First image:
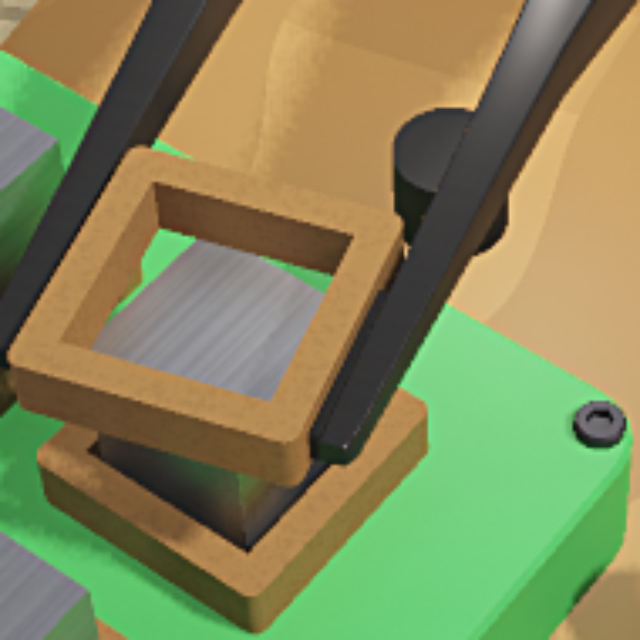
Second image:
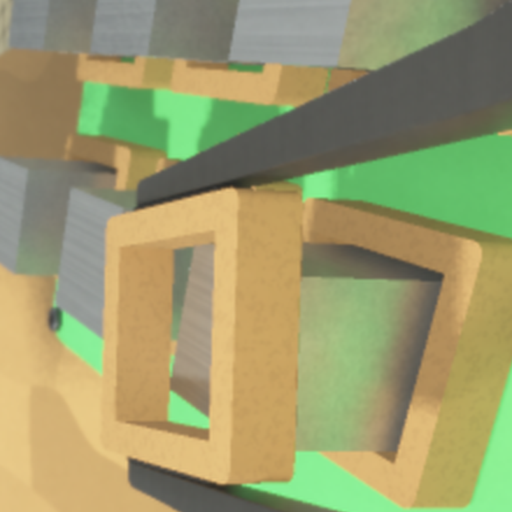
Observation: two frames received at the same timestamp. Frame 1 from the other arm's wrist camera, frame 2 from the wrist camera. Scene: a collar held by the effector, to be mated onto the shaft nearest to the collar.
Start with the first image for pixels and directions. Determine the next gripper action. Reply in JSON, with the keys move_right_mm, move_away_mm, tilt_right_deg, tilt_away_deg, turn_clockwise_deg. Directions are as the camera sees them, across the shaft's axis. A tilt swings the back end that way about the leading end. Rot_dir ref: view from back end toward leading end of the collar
{"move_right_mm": 0.7, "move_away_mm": 0.5, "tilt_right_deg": 0, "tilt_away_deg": 0, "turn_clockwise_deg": 17}
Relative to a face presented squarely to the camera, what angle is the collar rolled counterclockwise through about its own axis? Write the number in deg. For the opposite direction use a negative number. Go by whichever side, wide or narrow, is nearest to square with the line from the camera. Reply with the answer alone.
-29
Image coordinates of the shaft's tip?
(220, 331)
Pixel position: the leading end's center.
(215, 334)
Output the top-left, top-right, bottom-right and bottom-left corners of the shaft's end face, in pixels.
(81, 348), (208, 226), (359, 314), (233, 442)
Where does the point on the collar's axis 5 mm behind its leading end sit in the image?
(211, 306)
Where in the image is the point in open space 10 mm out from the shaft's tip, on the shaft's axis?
(214, 274)
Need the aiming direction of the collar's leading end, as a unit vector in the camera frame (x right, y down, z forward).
[-0.01, 0.65, 0.76]
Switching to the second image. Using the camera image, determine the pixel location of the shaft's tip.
(223, 338)
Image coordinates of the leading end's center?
(218, 336)
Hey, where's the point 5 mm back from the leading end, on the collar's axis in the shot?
(184, 335)
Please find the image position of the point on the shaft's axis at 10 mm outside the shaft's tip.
(152, 337)
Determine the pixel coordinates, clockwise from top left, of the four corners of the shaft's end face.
(196, 237), (291, 276), (253, 451), (168, 388)
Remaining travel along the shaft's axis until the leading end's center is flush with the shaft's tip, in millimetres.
0 mm
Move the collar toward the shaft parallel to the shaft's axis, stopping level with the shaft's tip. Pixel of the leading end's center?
(219, 336)
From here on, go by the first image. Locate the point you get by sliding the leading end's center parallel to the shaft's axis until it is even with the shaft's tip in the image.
(215, 335)
